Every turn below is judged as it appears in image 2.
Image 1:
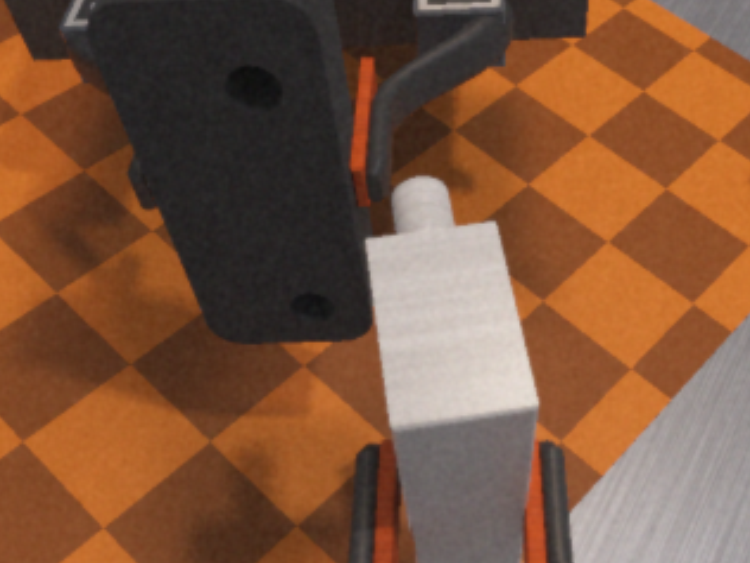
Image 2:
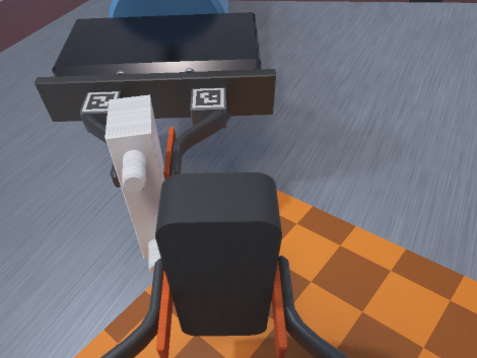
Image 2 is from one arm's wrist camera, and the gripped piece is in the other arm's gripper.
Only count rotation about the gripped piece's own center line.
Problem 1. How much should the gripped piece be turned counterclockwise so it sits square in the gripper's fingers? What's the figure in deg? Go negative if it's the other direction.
0
